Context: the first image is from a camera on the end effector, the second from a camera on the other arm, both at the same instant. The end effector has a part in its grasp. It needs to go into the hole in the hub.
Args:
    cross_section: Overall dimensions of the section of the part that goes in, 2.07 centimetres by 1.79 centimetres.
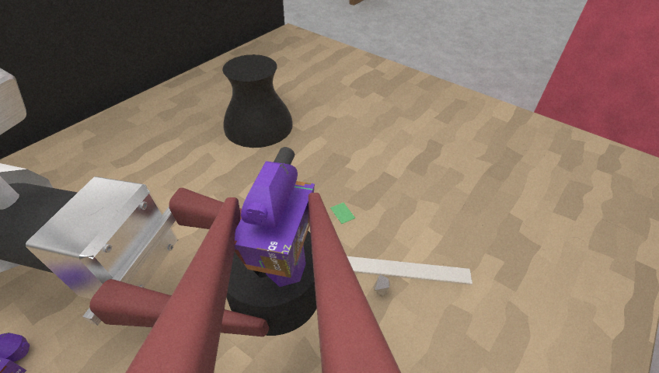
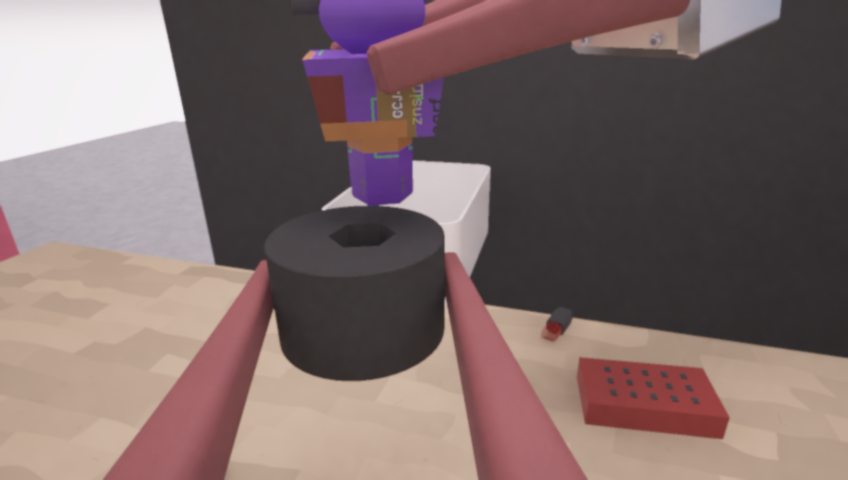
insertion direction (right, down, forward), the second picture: [0.02, 0.92, 0.40]
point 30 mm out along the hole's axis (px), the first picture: x=261, y=227
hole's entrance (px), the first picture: x=267, y=261
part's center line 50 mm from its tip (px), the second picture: x=373, y=34

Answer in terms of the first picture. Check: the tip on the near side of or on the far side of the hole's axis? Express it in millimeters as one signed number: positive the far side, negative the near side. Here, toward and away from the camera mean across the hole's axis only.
-12.8
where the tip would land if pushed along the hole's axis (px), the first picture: x=287, y=278

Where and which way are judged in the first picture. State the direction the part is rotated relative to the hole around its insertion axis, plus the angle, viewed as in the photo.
counterclockwise, 3°

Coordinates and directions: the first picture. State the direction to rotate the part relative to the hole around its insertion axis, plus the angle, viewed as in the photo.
clockwise, 3°
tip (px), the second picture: x=383, y=195
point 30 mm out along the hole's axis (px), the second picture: x=355, y=139

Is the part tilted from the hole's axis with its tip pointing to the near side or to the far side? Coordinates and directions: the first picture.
near side

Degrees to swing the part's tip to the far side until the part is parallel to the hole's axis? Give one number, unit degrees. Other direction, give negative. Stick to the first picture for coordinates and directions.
2
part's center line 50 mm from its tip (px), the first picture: x=273, y=203
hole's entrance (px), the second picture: x=362, y=234
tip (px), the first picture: x=286, y=270
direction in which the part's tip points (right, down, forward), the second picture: [0.02, 0.89, 0.45]
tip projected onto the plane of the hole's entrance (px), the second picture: x=384, y=218
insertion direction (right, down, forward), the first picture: [-0.02, 0.69, 0.72]

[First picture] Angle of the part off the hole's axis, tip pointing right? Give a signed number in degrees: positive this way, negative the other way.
2

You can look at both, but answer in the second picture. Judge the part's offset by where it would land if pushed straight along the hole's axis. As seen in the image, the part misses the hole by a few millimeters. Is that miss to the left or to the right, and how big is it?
To the right, 7.5 mm

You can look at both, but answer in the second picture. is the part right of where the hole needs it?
yes
